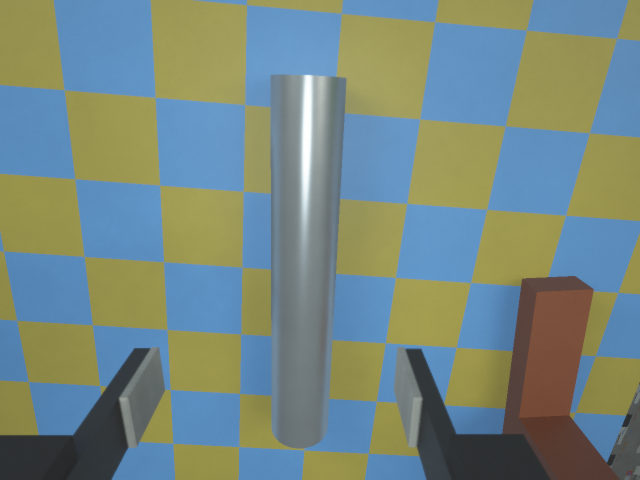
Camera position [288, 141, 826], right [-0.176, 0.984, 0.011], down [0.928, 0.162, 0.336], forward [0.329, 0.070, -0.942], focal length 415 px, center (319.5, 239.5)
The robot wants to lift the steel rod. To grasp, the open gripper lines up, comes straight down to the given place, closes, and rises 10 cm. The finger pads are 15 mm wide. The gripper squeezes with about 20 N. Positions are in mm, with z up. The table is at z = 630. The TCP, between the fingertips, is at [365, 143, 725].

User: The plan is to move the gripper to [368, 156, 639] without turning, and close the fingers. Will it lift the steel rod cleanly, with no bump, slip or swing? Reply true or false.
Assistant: true

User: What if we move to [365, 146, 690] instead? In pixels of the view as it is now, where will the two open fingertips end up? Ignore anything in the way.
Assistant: [201, 311] and [384, 311]
